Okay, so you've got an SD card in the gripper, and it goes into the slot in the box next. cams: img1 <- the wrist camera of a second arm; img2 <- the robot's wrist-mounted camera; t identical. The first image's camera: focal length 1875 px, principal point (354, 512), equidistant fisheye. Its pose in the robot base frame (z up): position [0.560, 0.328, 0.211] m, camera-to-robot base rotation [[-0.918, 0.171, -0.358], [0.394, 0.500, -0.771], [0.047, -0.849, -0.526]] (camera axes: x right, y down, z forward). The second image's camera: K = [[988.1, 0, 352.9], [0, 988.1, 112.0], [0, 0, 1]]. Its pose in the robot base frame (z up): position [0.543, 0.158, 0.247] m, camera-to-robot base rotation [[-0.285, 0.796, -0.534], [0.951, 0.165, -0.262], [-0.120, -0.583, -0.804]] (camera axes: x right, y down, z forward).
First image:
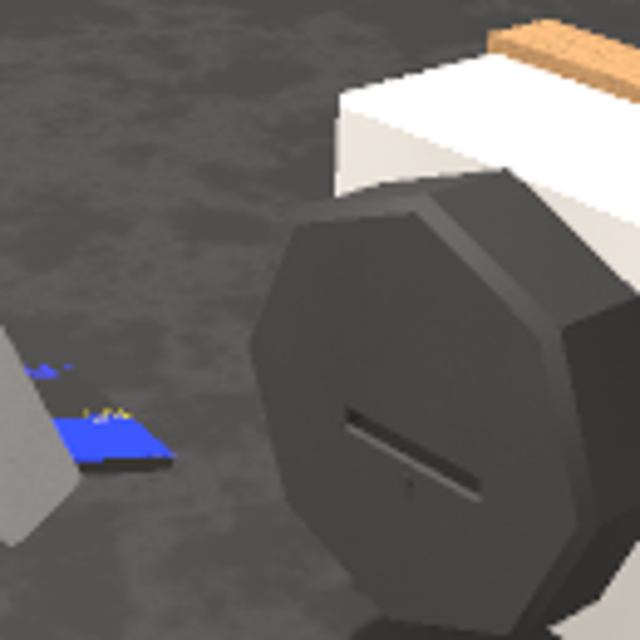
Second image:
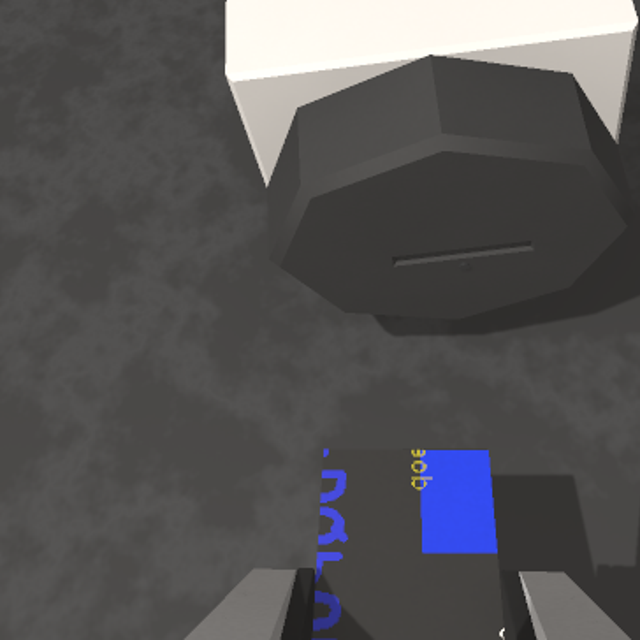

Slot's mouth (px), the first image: (409, 452)
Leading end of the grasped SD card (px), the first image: (118, 415)
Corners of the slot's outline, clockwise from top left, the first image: (347, 410), (477, 481), (475, 497), (346, 425)
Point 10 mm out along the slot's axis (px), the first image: (355, 477)
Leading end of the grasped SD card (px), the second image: (405, 452)
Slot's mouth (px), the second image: (463, 253)
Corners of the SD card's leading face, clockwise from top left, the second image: (323, 448), (488, 448), (487, 456), (324, 456)
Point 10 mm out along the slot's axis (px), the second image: (471, 304)
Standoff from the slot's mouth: 3.8 cm
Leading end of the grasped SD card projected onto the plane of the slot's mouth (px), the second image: (383, 225)
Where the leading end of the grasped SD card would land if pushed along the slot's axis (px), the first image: (346, 328)
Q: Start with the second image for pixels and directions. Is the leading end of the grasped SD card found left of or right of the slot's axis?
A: Left
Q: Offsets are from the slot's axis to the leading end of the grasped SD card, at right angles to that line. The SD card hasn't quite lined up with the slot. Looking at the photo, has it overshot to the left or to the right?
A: It has overshot to the left.
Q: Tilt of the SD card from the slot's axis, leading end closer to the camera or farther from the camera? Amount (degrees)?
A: 16° farther
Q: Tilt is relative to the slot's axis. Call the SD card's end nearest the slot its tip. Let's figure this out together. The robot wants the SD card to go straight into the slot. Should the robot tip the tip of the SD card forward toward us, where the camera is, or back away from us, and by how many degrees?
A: Forward toward us, 16 degrees.
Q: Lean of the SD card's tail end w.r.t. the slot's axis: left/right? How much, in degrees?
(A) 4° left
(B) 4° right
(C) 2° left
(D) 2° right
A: A
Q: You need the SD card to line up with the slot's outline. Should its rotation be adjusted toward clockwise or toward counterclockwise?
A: It should be adjusted toward counterclockwise.
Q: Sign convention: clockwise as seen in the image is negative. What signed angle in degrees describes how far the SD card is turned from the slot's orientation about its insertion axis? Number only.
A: -5
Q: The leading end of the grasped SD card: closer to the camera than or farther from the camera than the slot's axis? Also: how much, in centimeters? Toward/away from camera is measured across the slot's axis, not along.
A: 1.3 cm closer
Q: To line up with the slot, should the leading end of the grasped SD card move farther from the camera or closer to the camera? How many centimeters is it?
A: 1.3 cm farther
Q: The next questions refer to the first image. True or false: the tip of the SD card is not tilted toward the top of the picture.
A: True
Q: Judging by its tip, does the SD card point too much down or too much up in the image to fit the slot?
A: down
